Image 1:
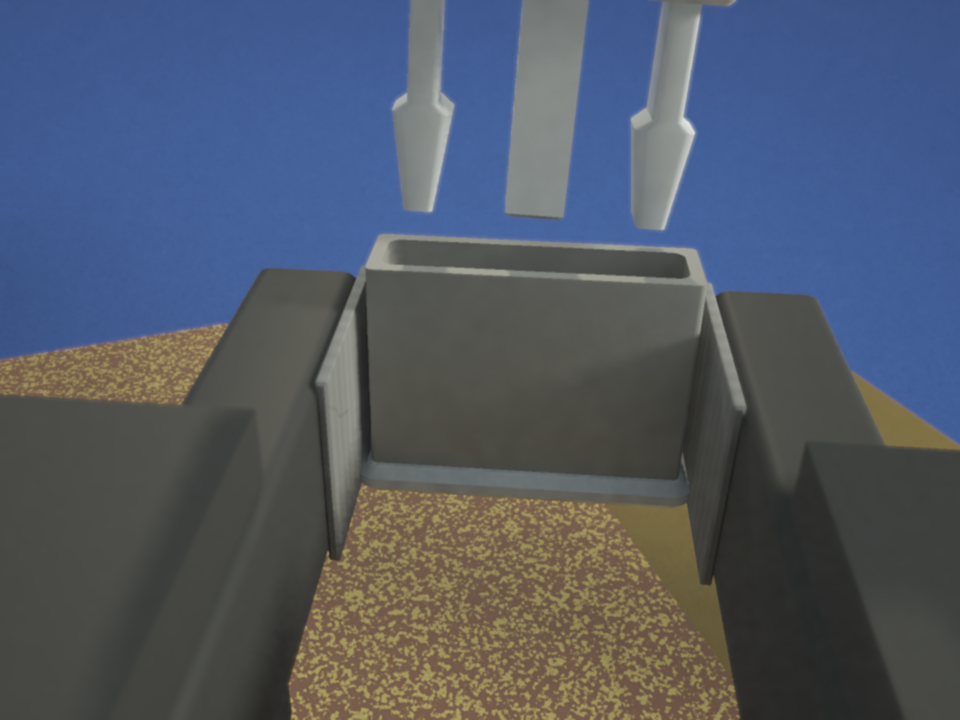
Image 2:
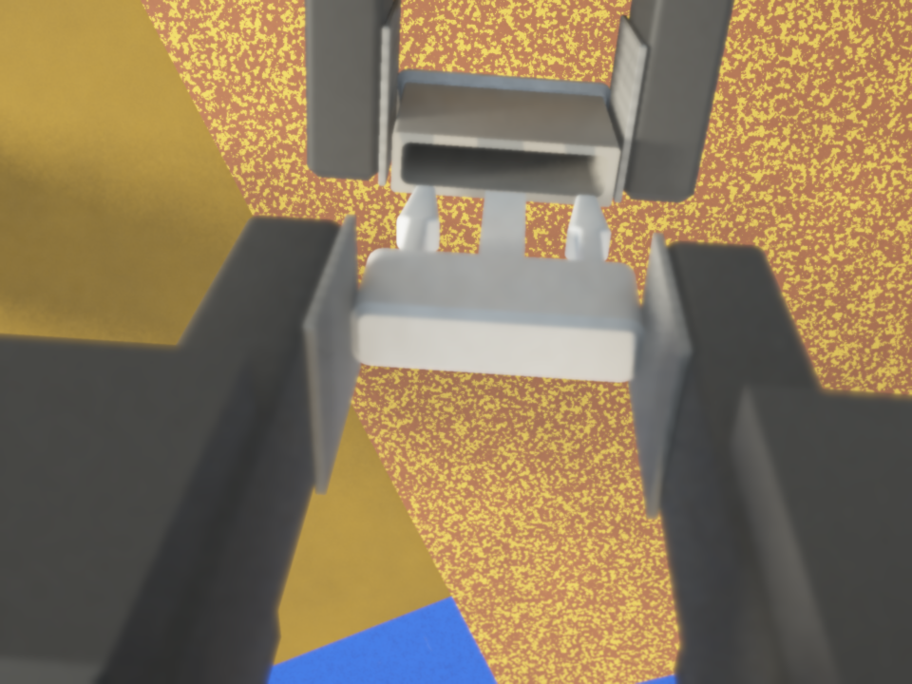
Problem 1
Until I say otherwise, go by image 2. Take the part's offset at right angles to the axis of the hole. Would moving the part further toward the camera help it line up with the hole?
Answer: Yes
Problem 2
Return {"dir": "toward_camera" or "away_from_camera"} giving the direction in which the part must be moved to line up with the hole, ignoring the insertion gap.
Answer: {"dir": "toward_camera"}
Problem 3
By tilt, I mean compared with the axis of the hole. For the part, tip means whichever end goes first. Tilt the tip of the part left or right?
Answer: Left
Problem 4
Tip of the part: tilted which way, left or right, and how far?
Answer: 3° to the right
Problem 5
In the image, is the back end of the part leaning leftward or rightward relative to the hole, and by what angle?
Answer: Leftward, 3°
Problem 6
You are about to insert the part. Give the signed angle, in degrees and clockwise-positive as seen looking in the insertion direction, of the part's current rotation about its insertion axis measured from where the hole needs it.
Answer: -2°
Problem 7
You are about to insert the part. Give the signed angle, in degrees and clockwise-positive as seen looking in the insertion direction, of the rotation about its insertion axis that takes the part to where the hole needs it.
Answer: +2°
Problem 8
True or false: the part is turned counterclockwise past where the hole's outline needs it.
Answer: True
